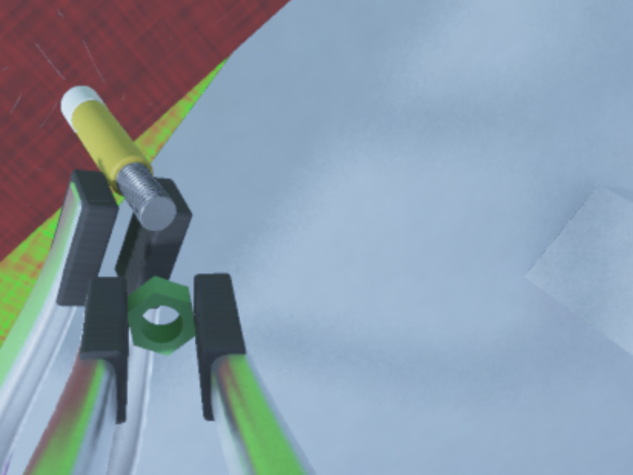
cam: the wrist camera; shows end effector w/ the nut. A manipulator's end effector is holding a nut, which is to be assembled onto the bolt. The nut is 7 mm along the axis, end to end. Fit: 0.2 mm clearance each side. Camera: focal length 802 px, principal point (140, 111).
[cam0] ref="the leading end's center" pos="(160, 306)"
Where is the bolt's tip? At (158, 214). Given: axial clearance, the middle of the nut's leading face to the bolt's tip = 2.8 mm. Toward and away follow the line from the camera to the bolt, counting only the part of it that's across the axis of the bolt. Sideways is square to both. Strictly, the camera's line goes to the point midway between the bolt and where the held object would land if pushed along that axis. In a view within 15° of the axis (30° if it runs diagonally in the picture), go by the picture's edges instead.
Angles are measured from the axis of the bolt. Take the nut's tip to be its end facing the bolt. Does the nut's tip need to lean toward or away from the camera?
It needs to lean toward the camera.
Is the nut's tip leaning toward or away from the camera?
It's leaning away from the camera.
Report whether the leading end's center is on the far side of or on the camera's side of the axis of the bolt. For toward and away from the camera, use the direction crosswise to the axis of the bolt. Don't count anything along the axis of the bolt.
Far side
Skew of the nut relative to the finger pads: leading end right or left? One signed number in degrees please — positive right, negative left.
0
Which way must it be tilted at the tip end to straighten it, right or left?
left
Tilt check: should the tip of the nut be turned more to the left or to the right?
left
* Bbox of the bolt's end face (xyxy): [140, 197, 176, 231]
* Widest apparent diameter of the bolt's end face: 38 px
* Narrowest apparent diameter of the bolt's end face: 31 px
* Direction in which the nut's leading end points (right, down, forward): [0.00, -0.30, 0.95]
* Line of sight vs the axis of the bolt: 35 degrees
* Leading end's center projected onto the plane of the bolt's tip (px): (156, 299)
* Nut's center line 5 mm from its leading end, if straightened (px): (169, 320)
